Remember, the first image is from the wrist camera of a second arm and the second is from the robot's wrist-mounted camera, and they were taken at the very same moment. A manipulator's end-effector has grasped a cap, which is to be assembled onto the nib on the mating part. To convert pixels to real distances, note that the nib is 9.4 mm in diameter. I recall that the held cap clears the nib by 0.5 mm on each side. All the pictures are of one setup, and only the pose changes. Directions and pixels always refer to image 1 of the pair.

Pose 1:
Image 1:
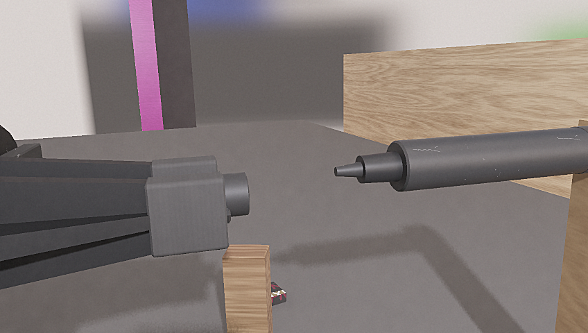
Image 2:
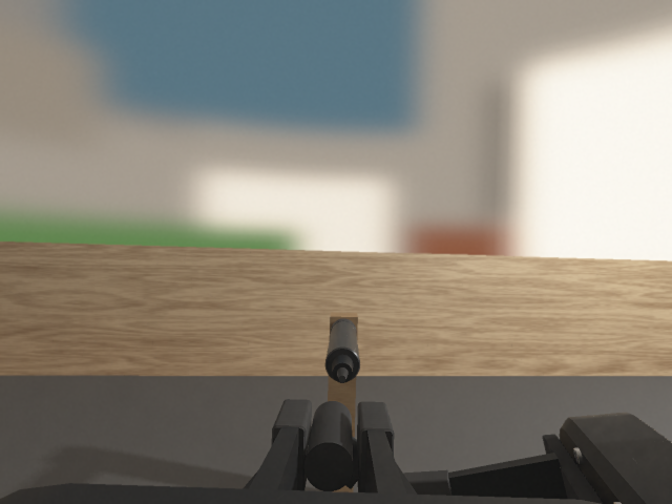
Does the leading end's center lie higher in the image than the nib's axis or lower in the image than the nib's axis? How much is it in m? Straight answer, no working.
lower, 0.0039 m
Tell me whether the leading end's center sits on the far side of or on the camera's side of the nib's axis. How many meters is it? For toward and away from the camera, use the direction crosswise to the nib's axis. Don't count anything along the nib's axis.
far side, 0.0041 m
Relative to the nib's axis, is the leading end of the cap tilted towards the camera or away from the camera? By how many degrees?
0°

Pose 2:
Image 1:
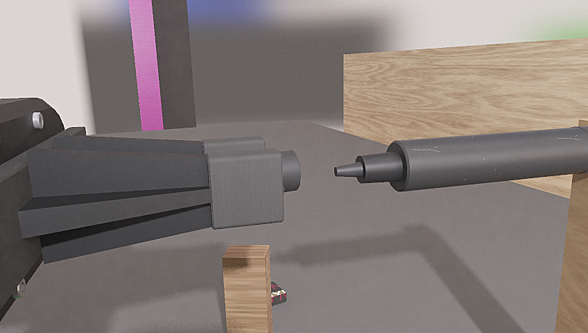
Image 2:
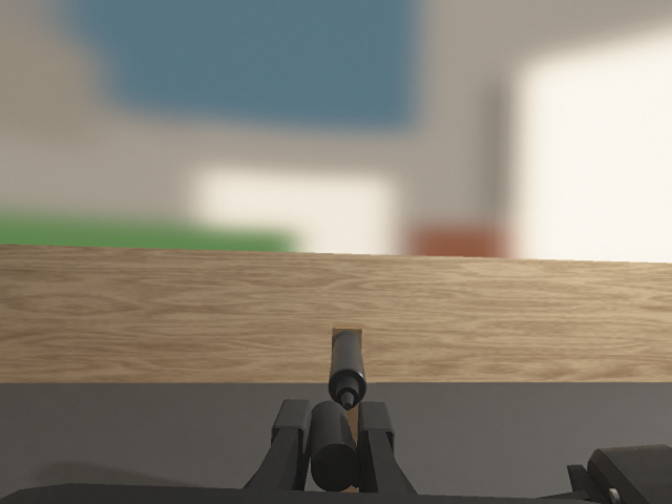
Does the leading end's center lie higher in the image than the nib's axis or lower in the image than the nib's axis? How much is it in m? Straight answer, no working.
higher, 0.0016 m
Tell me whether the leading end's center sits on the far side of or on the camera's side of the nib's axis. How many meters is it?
far side, 0.0064 m
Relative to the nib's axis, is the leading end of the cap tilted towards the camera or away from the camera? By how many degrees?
away, 6°

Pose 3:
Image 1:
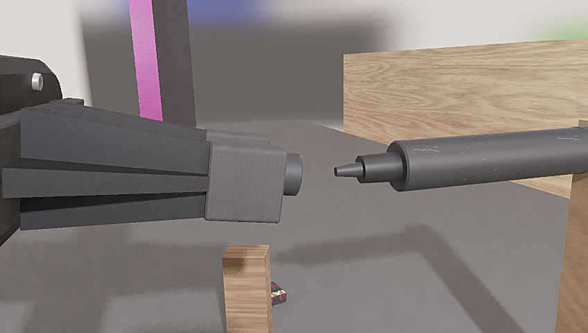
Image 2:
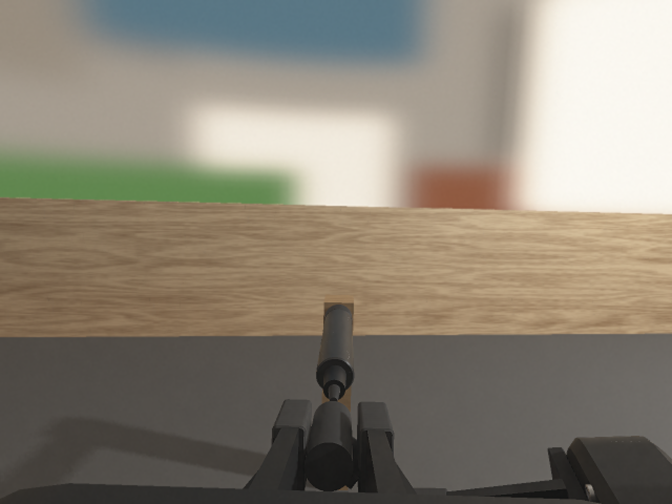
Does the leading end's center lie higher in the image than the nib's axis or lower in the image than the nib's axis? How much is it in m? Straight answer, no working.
higher, 0.0002 m
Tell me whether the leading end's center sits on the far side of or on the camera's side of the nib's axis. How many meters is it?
camera's side, 0.0001 m
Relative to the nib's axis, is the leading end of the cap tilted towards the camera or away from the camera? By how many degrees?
away, 2°
